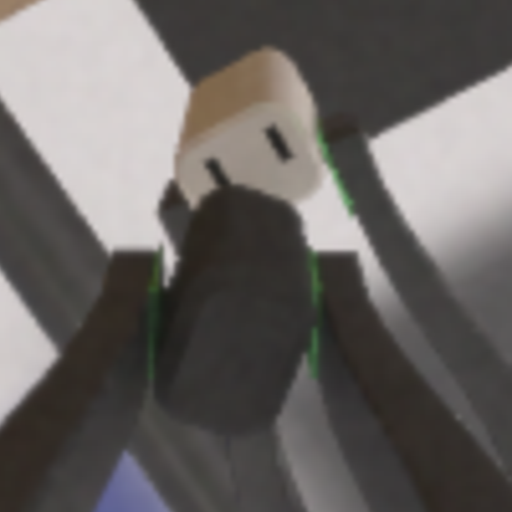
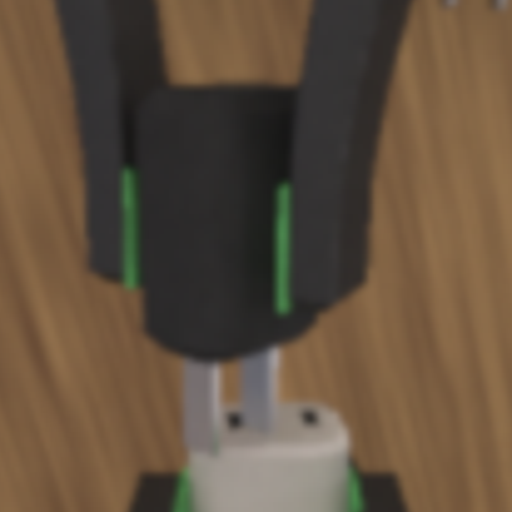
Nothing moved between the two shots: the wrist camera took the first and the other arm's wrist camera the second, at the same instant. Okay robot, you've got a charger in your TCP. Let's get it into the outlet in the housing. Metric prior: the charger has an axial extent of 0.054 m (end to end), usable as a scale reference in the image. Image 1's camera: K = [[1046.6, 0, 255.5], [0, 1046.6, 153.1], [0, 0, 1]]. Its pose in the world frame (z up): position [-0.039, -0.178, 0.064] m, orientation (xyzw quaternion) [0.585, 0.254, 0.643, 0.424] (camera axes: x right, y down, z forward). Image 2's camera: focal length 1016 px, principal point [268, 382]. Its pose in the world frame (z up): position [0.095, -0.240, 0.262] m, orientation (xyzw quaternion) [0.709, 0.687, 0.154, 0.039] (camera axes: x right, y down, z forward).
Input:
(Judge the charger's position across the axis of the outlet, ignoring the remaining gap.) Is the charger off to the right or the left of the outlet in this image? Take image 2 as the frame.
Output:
The left

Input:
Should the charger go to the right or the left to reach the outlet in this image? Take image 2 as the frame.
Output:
The right

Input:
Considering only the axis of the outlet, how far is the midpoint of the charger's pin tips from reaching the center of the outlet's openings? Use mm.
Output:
0.3 mm

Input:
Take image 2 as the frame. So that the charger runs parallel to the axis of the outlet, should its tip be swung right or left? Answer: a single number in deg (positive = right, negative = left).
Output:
+1

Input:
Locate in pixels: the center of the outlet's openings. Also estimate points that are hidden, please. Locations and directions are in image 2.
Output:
[272, 418]

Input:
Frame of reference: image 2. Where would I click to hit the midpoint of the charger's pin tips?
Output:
[230, 440]

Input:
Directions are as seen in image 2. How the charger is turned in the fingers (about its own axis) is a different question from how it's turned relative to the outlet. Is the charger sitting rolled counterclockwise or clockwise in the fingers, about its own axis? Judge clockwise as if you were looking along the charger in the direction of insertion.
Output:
Clockwise

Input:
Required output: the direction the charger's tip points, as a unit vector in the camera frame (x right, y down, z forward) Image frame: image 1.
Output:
[-0.01, -0.30, 0.95]

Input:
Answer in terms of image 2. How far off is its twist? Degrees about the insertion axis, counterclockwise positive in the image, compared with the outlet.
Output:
+40

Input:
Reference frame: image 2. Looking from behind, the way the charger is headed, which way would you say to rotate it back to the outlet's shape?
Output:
Clockwise.

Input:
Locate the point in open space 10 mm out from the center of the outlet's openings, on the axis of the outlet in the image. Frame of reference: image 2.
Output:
[273, 362]

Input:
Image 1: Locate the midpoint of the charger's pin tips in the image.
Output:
[236, 219]

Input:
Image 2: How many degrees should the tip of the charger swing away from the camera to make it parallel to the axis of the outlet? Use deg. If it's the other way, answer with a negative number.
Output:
0

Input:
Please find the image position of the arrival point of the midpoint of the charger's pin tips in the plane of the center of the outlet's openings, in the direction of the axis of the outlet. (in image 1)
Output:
[236, 218]

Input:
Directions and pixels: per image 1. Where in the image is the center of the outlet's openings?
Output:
[248, 159]

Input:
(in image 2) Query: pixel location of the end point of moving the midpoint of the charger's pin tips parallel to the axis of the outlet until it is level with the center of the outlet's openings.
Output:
[230, 442]

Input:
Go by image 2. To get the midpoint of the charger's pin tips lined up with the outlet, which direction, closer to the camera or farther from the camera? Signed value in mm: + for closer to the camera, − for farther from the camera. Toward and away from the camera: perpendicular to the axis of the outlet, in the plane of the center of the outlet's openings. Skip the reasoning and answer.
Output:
-9.9
